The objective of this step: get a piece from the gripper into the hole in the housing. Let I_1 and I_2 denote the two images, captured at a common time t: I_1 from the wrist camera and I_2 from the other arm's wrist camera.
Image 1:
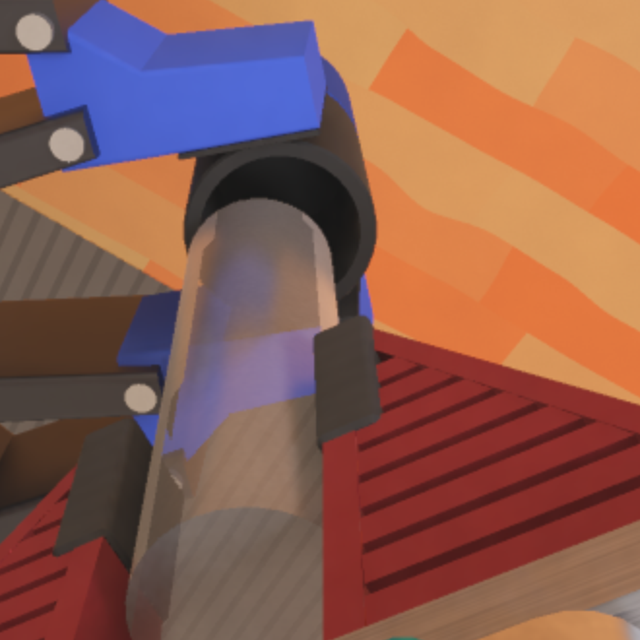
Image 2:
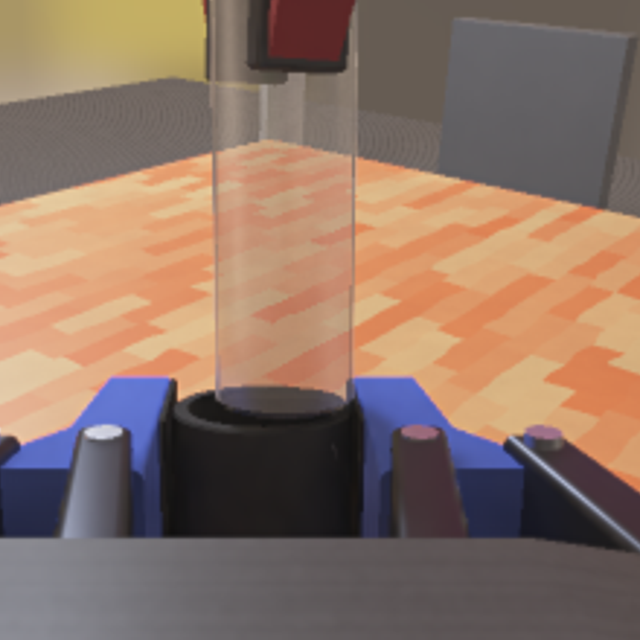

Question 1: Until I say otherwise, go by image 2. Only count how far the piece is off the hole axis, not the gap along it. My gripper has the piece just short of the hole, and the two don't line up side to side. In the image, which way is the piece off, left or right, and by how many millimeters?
Right, 3.3 mm

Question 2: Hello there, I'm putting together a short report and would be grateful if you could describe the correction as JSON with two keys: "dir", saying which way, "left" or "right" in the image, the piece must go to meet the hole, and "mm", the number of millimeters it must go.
{"dir": "left", "mm": 3.3}

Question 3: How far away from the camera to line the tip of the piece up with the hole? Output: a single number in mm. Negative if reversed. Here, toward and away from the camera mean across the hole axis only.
3.6
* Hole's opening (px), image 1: [280, 232]
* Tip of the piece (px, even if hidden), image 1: [259, 264]
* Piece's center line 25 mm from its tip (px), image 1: [256, 346]
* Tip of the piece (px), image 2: [284, 401]
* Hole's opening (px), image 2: [261, 405]
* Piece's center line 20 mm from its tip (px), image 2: [284, 262]
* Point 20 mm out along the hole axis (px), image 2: [260, 270]
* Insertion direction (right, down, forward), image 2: [0.00, 0.99, 0.17]
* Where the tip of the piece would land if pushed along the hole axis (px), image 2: [284, 412]
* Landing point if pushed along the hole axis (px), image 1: [259, 259]
